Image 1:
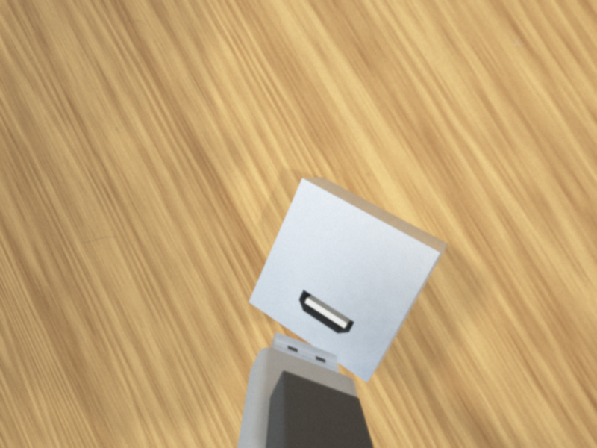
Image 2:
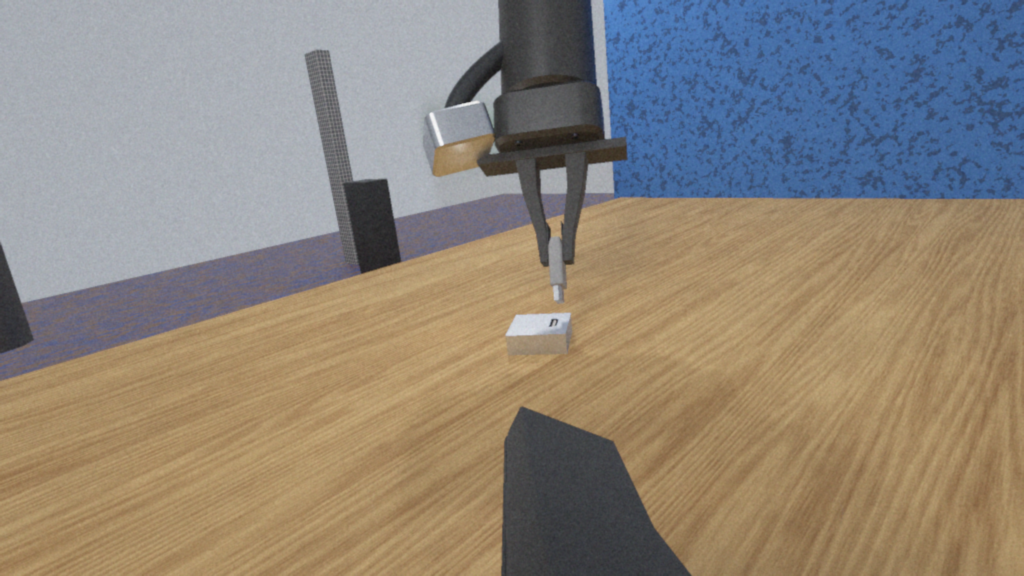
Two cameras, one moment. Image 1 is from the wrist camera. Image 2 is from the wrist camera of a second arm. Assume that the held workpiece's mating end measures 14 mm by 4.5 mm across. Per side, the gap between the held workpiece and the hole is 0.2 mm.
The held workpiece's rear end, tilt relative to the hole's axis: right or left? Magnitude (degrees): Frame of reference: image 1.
25 degrees right
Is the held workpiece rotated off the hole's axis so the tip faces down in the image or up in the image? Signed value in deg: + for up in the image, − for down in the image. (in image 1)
10
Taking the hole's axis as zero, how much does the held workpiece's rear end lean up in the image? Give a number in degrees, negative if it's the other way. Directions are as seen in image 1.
-10
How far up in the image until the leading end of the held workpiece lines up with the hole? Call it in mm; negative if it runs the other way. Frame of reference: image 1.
4.7
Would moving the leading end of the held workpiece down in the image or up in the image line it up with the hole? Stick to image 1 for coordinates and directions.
up
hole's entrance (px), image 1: [324, 313]
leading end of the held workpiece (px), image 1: [302, 351]
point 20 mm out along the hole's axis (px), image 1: [285, 342]
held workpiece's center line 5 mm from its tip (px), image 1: [302, 365]
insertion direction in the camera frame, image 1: [0.43, -0.11, 0.90]
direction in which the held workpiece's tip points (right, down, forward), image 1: [0.00, -0.30, 0.96]
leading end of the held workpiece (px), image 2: [559, 301]
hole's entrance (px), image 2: [553, 322]
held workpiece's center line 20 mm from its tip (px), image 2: [557, 269]
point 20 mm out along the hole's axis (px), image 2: [551, 290]
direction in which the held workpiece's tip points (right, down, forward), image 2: [0.03, 0.98, -0.19]
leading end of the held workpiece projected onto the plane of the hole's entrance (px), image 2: [561, 321]
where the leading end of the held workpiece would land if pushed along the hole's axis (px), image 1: [323, 332]
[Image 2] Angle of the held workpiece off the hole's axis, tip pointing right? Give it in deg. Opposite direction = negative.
-2
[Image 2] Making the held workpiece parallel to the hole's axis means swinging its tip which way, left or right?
right
